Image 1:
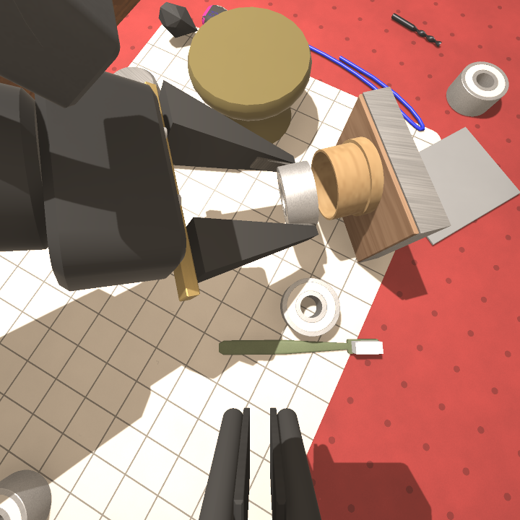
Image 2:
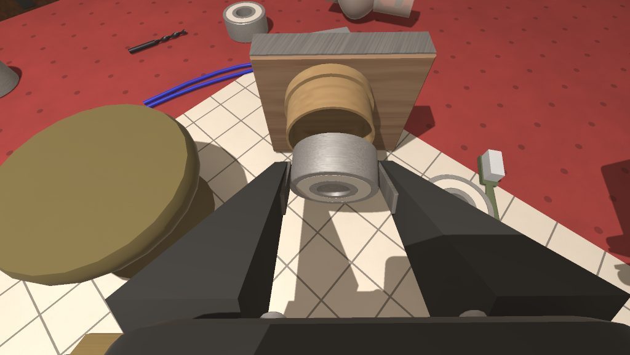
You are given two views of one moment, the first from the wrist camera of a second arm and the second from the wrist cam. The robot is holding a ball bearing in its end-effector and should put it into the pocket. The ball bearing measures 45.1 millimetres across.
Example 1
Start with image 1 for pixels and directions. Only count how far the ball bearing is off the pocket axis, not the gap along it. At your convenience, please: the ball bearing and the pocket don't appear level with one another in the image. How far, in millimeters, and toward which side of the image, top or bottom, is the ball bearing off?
Toward the bottom, 2.9 mm
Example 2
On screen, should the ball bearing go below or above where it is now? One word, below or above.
above
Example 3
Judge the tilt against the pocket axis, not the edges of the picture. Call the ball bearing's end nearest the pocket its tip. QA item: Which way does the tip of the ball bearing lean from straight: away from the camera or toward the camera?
The tip leans 7° toward the camera.
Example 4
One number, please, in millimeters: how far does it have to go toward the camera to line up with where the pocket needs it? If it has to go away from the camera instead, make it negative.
+1.3 mm
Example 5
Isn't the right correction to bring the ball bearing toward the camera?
Yes
